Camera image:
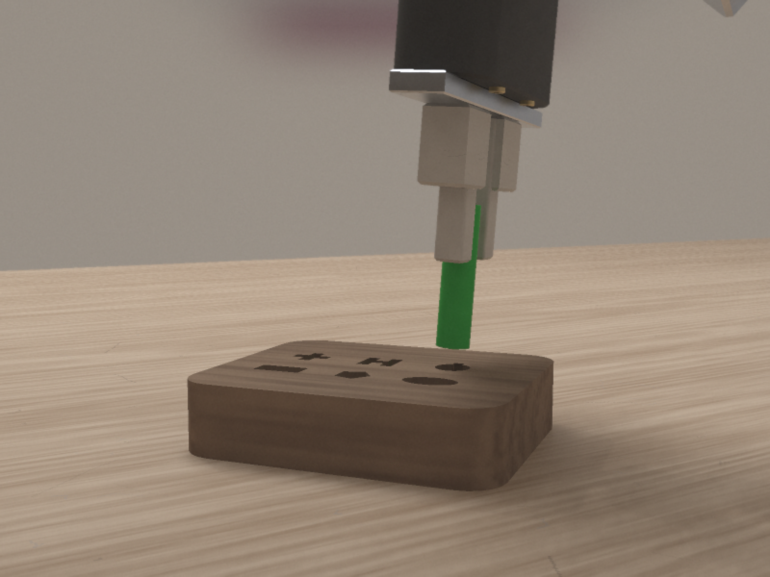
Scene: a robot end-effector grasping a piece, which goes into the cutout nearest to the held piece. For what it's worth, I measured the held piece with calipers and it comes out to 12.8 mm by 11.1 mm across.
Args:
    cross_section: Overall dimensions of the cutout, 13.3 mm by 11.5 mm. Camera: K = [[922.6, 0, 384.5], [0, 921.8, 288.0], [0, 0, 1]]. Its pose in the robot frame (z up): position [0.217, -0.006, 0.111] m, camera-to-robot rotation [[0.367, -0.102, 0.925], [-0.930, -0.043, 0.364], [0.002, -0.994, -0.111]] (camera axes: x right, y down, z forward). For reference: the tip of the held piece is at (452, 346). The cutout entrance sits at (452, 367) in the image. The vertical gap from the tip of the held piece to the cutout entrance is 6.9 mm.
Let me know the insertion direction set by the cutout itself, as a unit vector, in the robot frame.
[0.00, 0.00, -1.00]
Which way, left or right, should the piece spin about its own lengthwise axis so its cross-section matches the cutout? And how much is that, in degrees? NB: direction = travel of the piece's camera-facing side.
right, 2°
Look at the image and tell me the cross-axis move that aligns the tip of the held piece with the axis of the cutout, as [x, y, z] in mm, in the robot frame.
[0.1, 0.0, 0.0]
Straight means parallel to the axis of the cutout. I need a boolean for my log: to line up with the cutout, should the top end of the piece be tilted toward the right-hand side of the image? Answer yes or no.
no
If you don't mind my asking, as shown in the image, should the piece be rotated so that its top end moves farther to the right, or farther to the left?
Its top end should move 4° farther to the left.
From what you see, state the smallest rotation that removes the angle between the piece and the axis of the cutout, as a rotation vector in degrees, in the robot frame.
[-4, -2, 0]
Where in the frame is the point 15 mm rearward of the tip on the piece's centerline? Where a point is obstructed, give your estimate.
(456, 300)
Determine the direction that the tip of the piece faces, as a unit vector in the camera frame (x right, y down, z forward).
[-0.07, 0.99, 0.11]
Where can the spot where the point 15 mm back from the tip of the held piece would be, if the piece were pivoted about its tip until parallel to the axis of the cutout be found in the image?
(453, 300)
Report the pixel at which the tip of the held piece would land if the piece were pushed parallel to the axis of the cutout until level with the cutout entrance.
(452, 367)
